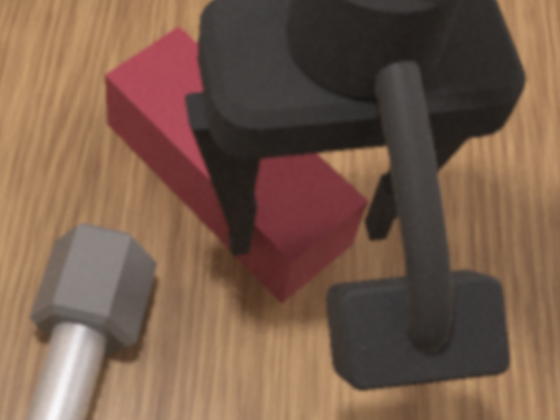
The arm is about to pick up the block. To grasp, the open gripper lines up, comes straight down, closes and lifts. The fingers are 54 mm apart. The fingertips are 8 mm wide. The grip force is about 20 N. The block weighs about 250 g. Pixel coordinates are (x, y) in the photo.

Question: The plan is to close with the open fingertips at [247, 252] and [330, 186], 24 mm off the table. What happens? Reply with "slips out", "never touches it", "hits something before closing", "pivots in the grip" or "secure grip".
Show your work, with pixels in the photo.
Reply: Way in: clear.
The fingers overlap it by 20 mm from their tips.
Width at the pads: 47 mm
Once gripped, the pads press on it head-on.
Weight: about 250 g
Center of mass: [228, 159], 43 mm horizontally from the middle of where it's gripped
The pads can hold that.
Answer: secure grip
